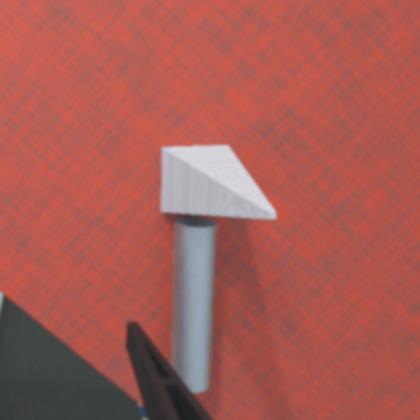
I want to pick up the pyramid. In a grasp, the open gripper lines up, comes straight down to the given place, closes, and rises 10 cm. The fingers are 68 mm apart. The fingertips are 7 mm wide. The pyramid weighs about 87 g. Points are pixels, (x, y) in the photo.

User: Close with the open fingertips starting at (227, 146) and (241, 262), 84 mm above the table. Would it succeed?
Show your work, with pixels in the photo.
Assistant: Way in: clear.
The fingers overlap it by 18 mm from their tips.
Width at the pads: 14 mm
Once gripped, the pads press on it about 15° from head-on.
Weight: about 87 g
Center of mass: (209, 186), 5 mm horizontally from the middle of where it's gripped
The pads can hold that.
Answer: Yes
